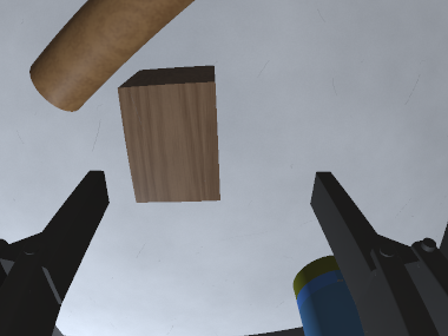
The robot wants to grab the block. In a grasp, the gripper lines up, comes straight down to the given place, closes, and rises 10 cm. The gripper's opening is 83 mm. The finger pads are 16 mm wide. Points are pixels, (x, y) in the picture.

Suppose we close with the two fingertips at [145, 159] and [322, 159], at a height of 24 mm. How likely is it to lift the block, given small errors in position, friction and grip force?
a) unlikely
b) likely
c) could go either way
a
